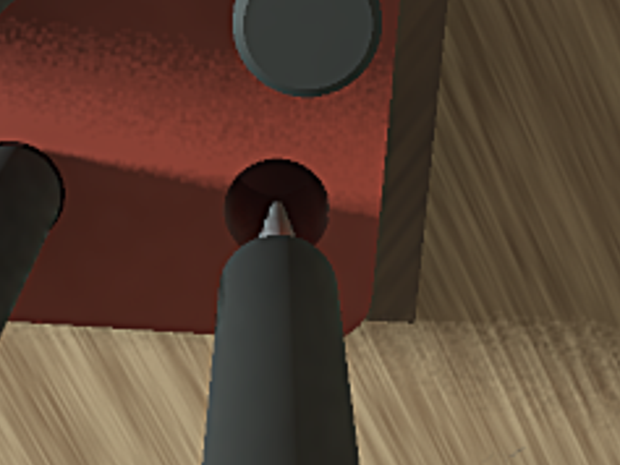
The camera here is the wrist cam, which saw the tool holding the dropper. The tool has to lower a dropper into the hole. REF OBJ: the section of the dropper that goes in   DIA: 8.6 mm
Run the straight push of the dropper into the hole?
Yes. It's lined up and straight, so slide it straight in.

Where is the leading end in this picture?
[277, 207]

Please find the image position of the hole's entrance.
[276, 210]

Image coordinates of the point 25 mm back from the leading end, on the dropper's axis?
[277, 261]

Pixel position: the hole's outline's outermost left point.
[223, 210]

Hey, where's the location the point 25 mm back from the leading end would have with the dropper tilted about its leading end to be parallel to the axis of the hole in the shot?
[277, 261]

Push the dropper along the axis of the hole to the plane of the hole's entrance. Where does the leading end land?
[277, 203]
